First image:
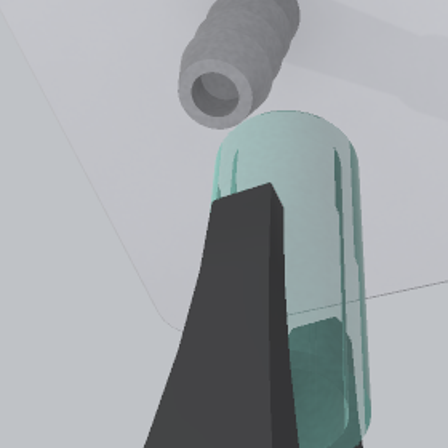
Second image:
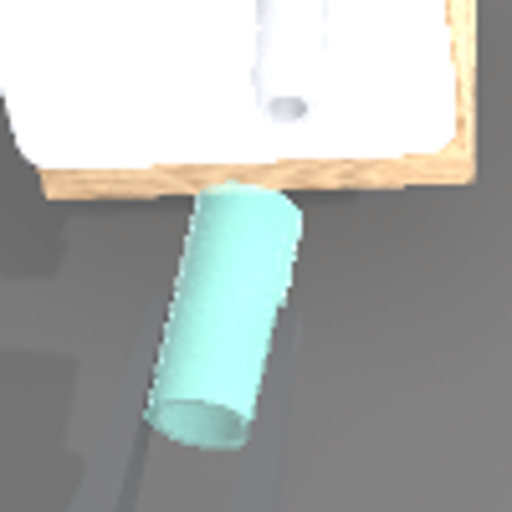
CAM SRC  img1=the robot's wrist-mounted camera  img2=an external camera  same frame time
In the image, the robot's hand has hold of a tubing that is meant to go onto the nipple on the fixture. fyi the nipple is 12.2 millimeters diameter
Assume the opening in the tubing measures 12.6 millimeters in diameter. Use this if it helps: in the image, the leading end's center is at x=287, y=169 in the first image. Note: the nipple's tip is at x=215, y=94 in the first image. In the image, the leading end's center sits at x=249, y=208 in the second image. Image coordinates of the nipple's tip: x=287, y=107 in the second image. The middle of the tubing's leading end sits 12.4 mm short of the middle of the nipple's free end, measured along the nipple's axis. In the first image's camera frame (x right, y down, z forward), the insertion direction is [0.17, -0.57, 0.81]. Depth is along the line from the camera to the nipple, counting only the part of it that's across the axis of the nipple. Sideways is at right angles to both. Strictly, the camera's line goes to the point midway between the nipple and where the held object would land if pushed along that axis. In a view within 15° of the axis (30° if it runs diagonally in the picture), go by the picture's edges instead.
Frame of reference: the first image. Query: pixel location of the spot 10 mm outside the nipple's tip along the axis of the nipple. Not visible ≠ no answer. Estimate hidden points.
x=195, y=131
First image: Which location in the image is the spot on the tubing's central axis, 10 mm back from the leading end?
x=285, y=223
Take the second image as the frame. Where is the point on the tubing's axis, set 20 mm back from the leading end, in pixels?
x=224, y=319
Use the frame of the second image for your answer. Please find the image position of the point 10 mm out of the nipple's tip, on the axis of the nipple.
x=285, y=158
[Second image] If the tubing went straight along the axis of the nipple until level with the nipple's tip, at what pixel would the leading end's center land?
x=253, y=146
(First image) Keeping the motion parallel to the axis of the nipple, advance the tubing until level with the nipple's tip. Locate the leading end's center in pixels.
x=304, y=121
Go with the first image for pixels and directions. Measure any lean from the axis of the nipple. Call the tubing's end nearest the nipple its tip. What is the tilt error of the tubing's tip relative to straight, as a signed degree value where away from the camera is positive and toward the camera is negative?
-3°
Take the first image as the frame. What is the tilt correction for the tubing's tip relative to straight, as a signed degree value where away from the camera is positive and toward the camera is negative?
+3°
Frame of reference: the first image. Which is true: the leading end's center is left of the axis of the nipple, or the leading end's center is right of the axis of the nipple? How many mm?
11.5 mm right
